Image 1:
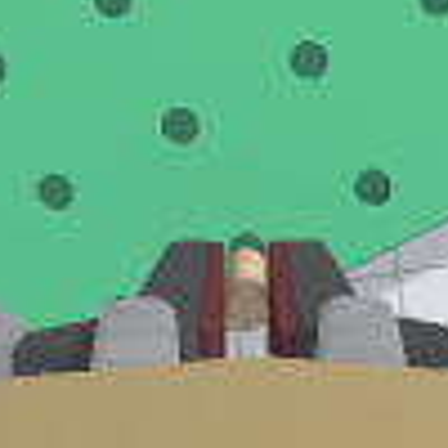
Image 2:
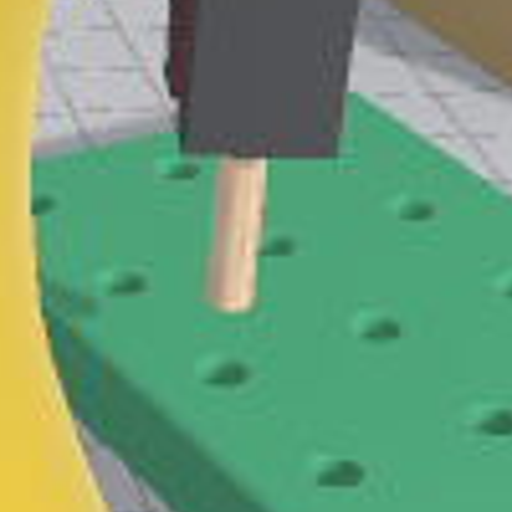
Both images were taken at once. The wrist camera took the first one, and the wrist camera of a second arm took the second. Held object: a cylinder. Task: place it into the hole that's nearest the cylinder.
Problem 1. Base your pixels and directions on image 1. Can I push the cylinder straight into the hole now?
Yes. It's lined up and straight, so slide it straight in.
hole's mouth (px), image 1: (245, 252)
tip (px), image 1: (246, 265)
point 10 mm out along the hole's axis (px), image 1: (246, 265)
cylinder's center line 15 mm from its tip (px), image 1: (246, 288)
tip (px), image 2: (228, 299)
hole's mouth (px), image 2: (221, 371)
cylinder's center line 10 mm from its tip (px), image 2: (235, 223)
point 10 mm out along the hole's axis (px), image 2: (229, 298)
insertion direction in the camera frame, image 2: [-0.07, 0.82, 0.57]
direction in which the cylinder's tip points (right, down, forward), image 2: [-0.07, 0.82, 0.57]
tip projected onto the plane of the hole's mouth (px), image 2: (220, 371)
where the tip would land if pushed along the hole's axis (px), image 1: (245, 252)
